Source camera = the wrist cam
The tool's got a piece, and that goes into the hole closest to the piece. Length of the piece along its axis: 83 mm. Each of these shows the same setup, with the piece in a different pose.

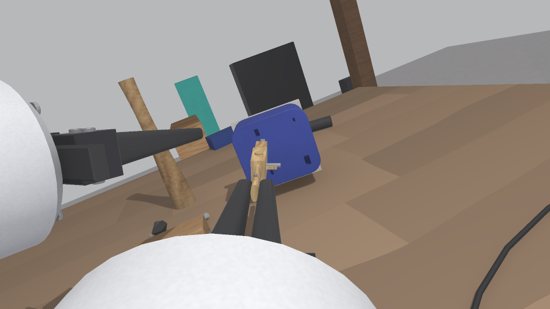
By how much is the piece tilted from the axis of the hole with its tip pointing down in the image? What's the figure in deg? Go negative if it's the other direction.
-1
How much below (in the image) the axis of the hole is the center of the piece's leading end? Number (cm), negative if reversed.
0.1
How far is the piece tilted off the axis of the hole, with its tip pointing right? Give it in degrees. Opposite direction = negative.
3
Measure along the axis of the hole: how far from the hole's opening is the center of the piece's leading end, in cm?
Can't tell exactly when looking along the axis: probably 1.3 to 3.8 cm. A look from the side would settle it.

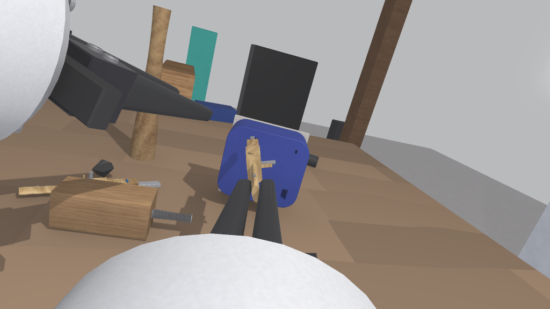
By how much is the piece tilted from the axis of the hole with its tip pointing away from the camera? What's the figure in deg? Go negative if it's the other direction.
0
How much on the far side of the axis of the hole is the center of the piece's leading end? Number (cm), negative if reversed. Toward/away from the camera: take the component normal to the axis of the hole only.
-0.3
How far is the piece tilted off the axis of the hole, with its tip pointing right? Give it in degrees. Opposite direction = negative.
-5
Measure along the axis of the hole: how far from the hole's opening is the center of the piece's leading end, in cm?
Can't tell exactly from this far: probably 0 to 2 cm. A closer look would settle it.

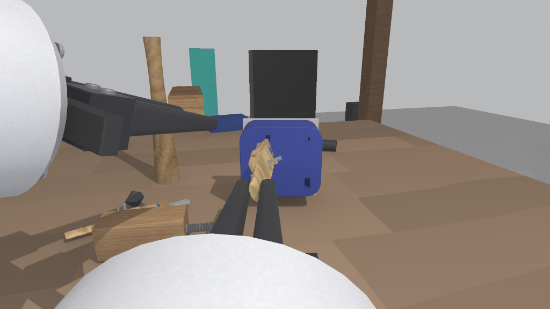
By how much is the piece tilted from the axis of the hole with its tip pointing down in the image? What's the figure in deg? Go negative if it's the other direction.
0
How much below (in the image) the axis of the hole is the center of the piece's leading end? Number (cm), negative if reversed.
-0.1
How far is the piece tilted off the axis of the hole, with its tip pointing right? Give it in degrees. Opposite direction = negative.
2
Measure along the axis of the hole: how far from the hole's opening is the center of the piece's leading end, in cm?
Can't tell exactly when looking along the axis: probably 0.1 to 2.5 cm. A look from the side would settle it.
